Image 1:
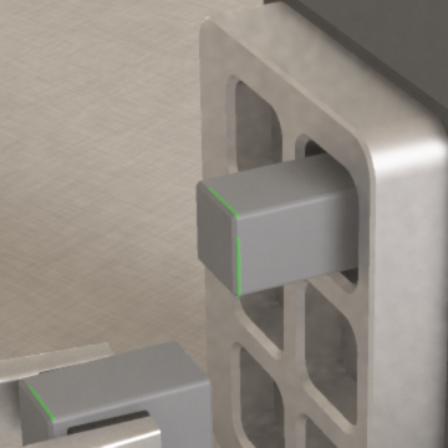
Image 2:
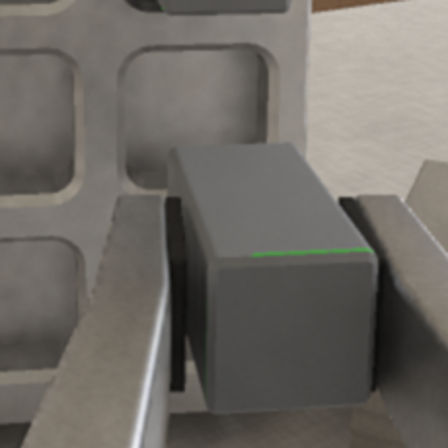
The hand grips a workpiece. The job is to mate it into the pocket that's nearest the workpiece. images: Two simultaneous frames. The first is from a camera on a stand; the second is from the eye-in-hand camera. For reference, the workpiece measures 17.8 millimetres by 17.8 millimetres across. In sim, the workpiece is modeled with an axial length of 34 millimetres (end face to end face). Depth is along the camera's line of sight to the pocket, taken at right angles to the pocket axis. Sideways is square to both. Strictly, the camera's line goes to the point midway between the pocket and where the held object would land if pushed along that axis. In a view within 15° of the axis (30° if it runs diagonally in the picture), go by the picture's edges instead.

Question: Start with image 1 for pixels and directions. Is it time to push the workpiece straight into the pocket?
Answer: Yes. It's lined up and straight, so guide it straight in.
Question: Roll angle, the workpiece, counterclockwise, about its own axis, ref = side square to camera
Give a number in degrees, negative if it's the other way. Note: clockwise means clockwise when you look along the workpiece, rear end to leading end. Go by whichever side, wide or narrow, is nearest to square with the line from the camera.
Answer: -34.4
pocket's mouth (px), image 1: (325, 355)
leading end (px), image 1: (195, 396)
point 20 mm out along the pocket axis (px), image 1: (236, 378)
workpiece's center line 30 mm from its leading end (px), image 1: (54, 432)
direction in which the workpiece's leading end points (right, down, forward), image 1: [0.92, -0.20, 0.33]
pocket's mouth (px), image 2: (198, 123)
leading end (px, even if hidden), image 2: (230, 203)
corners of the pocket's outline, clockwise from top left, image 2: (125, 54), (271, 51), (268, 188), (126, 194)
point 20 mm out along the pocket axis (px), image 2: (220, 167)
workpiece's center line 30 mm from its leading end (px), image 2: (283, 317)
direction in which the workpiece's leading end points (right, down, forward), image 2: [-0.09, -0.20, 0.98]
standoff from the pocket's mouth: 29 mm
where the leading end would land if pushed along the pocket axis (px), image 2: (197, 133)
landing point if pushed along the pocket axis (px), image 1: (325, 362)
